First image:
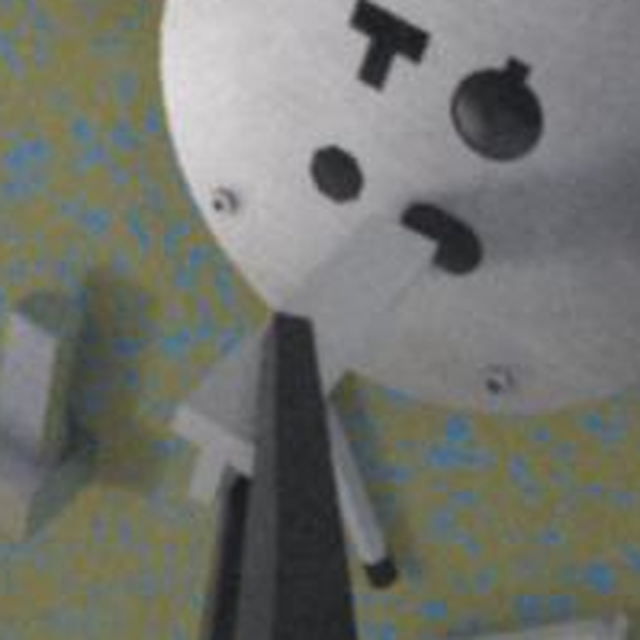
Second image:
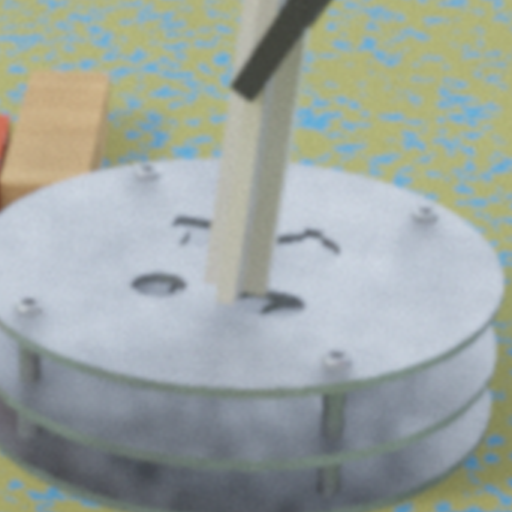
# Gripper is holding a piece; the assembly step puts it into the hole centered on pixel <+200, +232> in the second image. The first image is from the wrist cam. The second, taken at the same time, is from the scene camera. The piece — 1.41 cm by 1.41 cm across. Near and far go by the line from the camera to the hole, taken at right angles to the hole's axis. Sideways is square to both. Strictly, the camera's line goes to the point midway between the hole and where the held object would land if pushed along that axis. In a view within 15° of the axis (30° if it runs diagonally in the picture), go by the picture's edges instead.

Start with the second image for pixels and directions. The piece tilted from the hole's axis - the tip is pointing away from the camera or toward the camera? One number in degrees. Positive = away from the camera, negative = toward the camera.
-4.2
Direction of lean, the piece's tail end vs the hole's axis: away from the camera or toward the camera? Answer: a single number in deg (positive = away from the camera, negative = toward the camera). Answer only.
4.2
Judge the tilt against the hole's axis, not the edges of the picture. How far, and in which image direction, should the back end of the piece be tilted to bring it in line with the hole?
5.6° to the left
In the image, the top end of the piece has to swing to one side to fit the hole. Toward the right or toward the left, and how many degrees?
Toward the left, 5.6°
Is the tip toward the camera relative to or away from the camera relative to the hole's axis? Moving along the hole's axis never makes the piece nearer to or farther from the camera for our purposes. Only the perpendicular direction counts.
toward
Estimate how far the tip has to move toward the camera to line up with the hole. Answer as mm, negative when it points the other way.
-40
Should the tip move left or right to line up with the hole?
left
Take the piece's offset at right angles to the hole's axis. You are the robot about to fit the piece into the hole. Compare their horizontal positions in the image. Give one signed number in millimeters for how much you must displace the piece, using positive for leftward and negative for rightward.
+8 mm
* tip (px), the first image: (394, 256)
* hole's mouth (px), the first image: (381, 50)
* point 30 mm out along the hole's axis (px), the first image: (294, 105)
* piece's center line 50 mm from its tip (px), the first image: (276, 391)
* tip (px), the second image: (231, 292)
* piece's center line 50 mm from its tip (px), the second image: (263, 75)
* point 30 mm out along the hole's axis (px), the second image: (204, 114)
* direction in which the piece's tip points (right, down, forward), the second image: [-0.10, 0.90, 0.42]
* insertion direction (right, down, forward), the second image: [0.01, 0.88, 0.48]
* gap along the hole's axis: 4 mm
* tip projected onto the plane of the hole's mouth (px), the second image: (230, 310)
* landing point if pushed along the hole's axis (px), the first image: (404, 247)
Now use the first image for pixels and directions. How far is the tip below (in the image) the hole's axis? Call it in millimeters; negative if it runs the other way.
32
